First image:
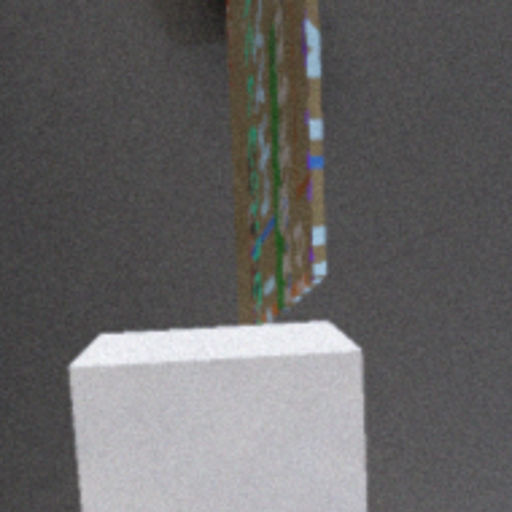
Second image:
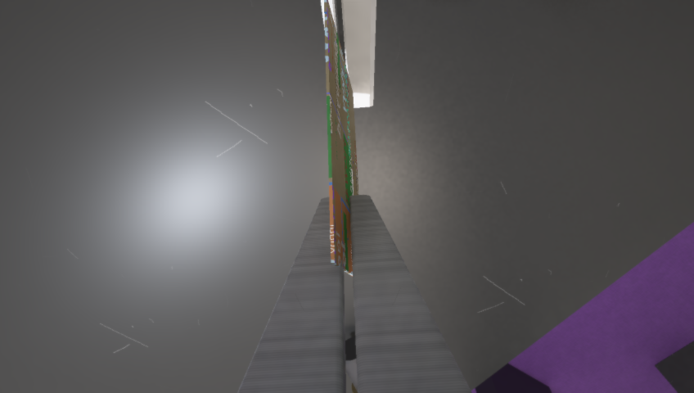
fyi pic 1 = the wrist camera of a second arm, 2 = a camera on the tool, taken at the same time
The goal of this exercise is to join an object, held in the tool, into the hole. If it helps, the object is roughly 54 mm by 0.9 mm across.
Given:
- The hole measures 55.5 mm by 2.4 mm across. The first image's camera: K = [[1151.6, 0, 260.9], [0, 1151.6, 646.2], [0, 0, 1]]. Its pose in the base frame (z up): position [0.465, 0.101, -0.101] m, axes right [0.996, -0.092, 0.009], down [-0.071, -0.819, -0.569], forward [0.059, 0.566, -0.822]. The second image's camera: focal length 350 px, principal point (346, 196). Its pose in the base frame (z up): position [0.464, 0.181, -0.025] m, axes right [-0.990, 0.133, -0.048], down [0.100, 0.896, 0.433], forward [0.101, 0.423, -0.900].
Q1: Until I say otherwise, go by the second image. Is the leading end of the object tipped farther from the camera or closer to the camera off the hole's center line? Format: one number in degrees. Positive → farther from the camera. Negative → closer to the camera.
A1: -4

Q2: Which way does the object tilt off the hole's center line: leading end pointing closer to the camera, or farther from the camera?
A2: closer

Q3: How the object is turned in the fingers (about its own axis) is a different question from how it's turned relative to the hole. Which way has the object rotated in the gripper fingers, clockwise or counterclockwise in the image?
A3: Counterclockwise

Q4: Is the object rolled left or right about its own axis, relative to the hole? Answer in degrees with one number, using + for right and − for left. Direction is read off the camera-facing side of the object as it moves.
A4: -7

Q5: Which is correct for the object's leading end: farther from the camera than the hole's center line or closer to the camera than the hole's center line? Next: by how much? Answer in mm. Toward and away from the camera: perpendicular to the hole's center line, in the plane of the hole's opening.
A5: 0.3 mm farther
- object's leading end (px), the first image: (272, 321)
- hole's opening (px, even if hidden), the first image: (270, 340)
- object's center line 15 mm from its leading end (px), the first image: (266, 155)
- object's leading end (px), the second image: (341, 52)
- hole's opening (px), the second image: (341, 48)
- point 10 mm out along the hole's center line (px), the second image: (342, 68)
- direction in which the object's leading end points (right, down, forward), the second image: [-0.04, -0.95, 0.32]
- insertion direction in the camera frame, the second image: [-0.05, -0.92, 0.38]
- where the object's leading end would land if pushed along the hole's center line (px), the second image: (340, 48)
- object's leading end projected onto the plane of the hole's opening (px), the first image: (273, 340)
